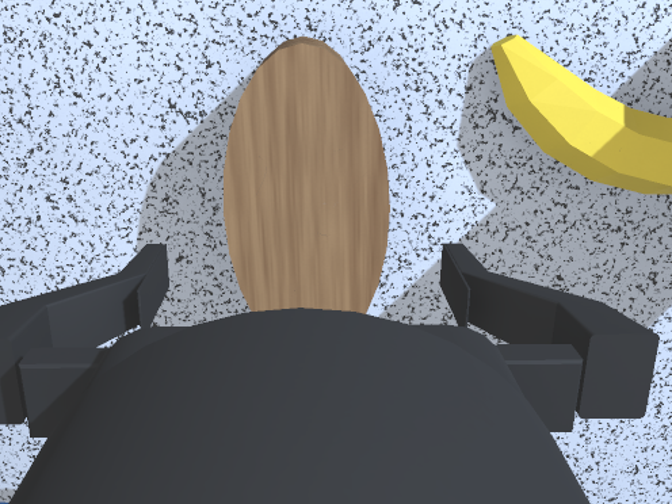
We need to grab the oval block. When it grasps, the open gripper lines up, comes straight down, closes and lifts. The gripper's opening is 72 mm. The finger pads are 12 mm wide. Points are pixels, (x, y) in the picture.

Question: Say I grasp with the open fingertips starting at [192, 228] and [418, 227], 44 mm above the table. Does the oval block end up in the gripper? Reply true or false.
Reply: false
